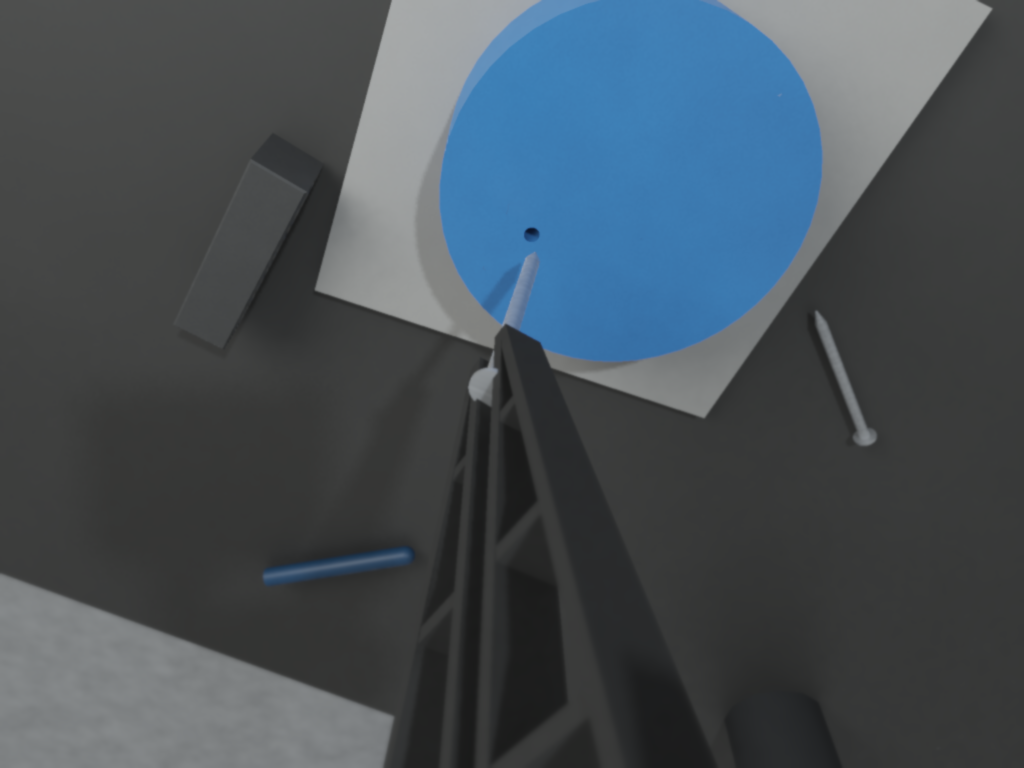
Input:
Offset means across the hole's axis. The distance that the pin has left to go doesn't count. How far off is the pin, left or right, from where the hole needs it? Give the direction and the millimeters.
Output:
0.6 mm right
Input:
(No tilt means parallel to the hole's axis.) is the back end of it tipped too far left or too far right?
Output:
left
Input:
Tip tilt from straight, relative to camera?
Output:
4° away from the camera.
